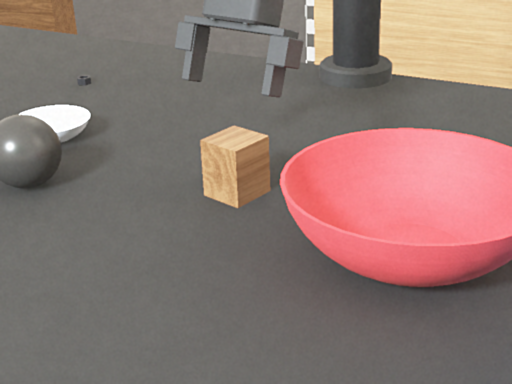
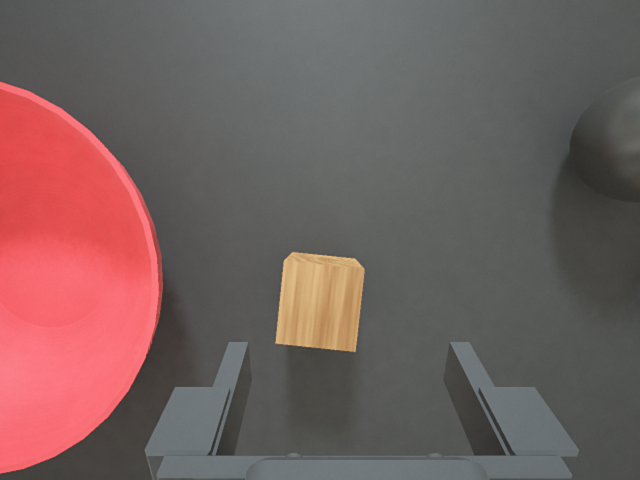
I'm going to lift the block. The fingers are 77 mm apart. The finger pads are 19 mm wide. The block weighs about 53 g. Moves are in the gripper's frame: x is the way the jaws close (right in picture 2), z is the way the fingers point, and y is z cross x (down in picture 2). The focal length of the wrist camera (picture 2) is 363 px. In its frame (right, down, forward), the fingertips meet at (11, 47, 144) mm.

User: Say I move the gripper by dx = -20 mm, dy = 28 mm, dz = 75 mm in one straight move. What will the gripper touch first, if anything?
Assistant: Nothing

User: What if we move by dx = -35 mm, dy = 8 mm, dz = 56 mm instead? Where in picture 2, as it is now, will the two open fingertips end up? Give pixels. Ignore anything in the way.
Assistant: (205, 301) and (346, 301)

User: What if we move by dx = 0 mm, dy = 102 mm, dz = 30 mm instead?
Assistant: (273, 464) and (406, 464)

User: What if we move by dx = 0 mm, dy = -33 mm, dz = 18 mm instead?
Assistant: (252, 264) and (441, 264)
